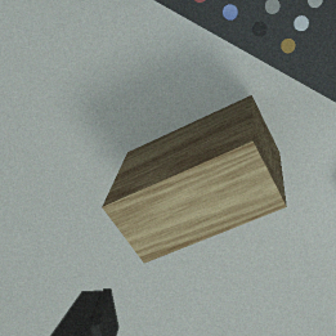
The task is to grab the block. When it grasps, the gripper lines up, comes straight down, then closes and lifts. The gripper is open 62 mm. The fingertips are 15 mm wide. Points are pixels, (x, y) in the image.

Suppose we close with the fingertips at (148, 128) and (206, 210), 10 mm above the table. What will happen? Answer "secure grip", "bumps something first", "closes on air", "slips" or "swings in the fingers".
secure grip
